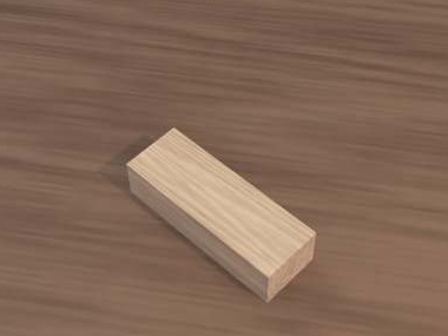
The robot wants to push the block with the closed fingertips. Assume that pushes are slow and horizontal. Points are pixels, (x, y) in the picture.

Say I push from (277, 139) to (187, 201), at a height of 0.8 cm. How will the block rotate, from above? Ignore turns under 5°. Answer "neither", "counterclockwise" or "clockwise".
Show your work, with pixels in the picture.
In the picture, it goes mostly left.
The center of mass is at (218, 211).
The push's line passes above the center of mass.
Pushing left, above the center of mass, turns it counterclockwise.
Answer: counterclockwise
